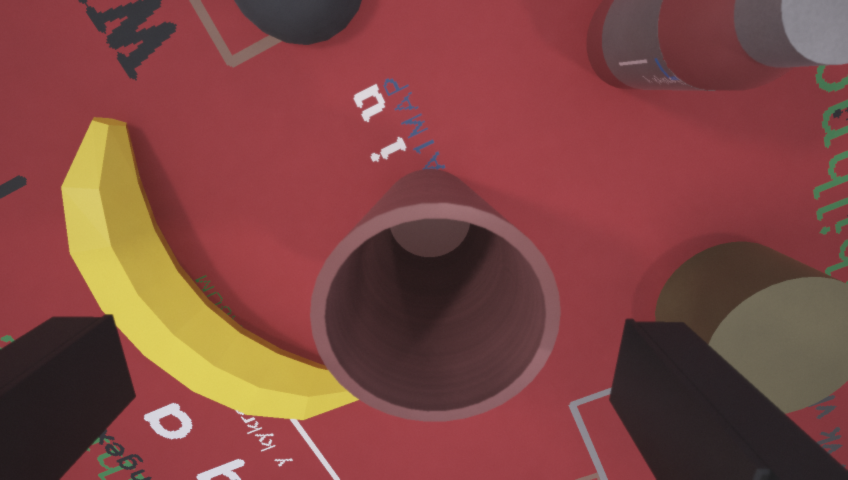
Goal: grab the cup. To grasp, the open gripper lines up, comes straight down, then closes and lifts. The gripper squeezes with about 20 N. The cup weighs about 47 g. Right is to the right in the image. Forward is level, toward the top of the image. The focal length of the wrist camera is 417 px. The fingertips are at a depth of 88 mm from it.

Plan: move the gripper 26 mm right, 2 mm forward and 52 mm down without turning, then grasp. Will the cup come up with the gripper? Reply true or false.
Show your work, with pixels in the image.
Open fingertips: (310, 254) and (625, 257)
Their height above the table: 51 mm
Way in: clear.
The fingers overlap it by 38 mm from their tips.
Width at the pads: 59 mm
Once gripped, the pads press on it about 5° from head-on.
Weight: about 47 g
Center of mass: (431, 253), 2 mm horizontally from the middle of where it's gripped
The pads can hold that.
Answer: true
